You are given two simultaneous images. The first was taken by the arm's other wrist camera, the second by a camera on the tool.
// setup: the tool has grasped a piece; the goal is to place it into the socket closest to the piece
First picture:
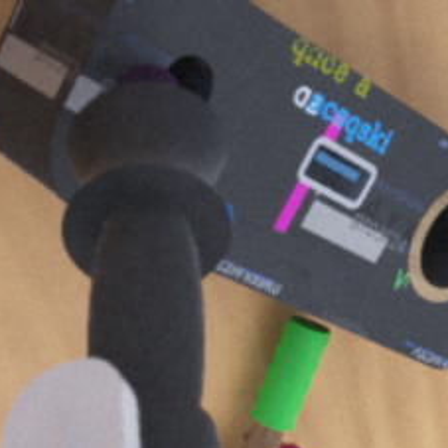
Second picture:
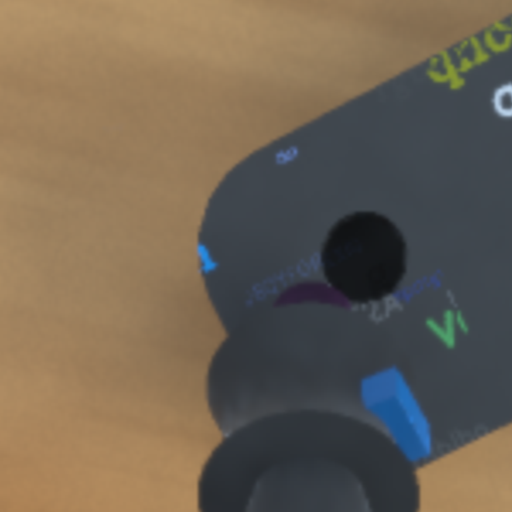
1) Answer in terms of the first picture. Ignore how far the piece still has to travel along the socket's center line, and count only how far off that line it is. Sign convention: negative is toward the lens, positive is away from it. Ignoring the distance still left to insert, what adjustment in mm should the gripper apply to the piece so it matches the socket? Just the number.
7
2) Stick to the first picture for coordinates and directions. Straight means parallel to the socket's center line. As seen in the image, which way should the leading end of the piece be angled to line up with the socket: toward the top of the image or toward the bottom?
bottom
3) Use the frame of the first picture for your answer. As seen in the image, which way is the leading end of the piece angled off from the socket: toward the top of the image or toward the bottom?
top
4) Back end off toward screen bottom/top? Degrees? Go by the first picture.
Toward screen bottom, 31°
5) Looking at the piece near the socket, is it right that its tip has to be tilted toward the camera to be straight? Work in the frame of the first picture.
Yes
